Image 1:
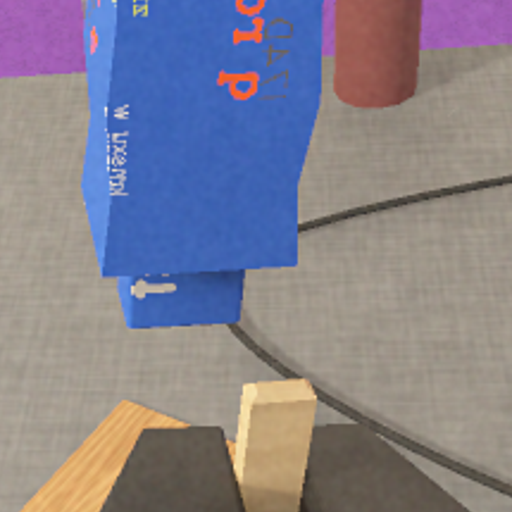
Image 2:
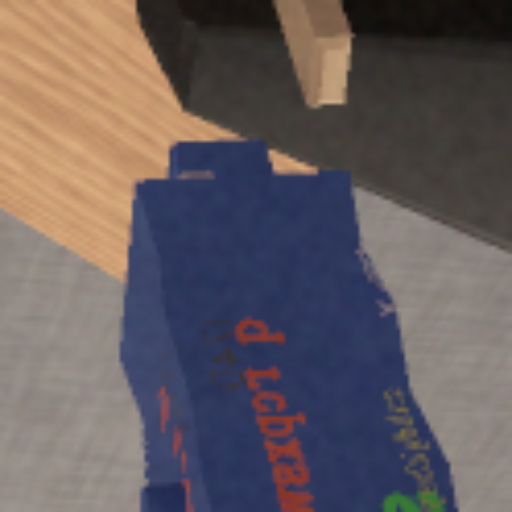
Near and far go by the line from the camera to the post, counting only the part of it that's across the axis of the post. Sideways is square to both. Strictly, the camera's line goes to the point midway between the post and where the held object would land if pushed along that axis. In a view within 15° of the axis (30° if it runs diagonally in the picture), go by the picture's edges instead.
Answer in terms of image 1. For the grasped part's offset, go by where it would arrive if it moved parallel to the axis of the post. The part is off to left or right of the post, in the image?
Left

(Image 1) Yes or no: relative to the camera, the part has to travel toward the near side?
Yes

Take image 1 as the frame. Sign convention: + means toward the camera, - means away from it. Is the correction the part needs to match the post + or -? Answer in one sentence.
The correction is +.
